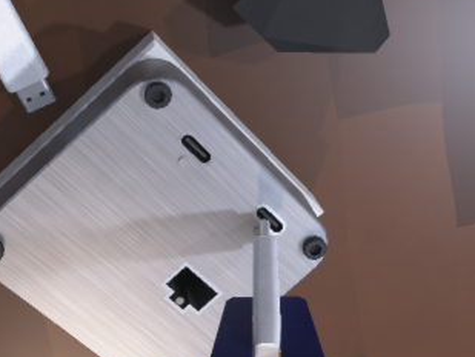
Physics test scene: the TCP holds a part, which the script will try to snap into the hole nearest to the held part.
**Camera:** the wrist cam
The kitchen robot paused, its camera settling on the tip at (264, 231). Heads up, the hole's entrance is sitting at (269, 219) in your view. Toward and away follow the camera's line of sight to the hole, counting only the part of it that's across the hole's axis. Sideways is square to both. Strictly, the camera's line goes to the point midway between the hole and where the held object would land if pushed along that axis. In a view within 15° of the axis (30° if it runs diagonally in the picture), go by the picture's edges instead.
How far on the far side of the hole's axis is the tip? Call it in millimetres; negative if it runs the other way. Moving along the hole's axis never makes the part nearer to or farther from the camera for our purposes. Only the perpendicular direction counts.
1
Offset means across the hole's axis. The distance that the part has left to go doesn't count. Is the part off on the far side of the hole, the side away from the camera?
Yes
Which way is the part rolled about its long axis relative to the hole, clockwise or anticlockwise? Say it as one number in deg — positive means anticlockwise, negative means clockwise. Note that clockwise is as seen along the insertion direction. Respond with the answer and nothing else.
-39
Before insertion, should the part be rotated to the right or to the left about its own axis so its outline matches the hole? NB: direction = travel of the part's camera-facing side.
left
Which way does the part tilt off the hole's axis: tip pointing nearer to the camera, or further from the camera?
nearer
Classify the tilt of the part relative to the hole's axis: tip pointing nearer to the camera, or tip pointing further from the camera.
nearer
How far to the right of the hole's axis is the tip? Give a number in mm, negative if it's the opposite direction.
-2
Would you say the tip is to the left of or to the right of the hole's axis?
left
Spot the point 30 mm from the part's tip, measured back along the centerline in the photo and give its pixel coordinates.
(266, 331)
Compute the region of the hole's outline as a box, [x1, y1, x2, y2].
[256, 207, 283, 232]
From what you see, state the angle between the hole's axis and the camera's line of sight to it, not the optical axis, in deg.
31 degrees
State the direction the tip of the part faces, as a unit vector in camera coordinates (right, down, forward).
[0.02, -0.51, 0.86]
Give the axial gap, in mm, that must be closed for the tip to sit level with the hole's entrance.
2 mm
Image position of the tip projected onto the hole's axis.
(271, 223)
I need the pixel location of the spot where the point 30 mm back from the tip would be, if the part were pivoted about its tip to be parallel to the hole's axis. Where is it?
(296, 304)
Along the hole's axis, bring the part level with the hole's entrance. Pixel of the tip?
(262, 228)
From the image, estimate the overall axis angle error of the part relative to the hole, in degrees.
17 degrees
